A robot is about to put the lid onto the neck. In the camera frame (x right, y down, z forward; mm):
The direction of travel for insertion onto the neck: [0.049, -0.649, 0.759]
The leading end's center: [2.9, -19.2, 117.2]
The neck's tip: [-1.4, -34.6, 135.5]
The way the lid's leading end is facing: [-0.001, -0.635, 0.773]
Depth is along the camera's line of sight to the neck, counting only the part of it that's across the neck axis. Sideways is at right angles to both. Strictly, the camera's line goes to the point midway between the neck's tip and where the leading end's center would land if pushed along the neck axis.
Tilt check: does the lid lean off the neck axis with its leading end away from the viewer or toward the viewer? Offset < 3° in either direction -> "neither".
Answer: neither

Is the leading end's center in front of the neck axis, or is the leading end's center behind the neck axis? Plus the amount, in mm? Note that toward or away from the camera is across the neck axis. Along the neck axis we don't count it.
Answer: in front, 0.6 mm

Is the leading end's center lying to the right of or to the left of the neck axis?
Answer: right

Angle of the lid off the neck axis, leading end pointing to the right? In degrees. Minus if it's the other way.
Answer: -2.7
